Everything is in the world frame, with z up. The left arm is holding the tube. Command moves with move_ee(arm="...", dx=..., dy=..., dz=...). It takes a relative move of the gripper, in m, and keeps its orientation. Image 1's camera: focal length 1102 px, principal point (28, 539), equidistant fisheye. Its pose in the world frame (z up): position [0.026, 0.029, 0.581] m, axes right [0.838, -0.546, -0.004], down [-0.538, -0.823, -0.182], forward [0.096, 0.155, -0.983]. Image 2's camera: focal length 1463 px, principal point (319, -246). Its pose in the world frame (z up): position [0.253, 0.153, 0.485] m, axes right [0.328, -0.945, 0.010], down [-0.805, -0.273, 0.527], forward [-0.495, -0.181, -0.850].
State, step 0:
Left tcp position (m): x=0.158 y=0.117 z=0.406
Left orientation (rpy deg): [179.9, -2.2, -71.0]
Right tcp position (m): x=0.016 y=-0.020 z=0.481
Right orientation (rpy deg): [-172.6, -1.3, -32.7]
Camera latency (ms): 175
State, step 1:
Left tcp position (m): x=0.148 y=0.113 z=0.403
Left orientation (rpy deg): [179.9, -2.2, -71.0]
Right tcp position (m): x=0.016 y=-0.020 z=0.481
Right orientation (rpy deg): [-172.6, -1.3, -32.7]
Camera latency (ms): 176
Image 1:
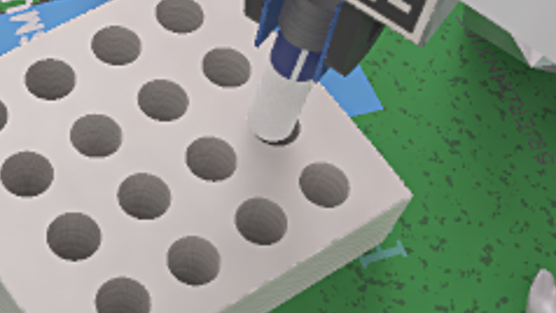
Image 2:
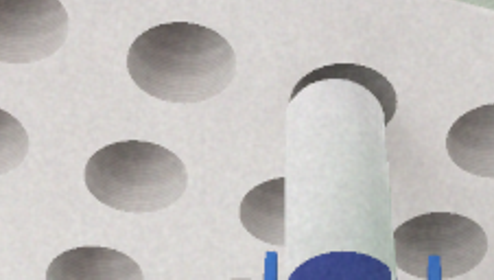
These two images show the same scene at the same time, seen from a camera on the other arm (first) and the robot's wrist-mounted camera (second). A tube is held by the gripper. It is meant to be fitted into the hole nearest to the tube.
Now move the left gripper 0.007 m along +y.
move_ee(arm="left", dx=0.000, dy=0.007, dz=0.000)
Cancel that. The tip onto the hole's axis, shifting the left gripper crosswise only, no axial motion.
move_ee(arm="left", dx=0.001, dy=-0.001, dz=0.000)
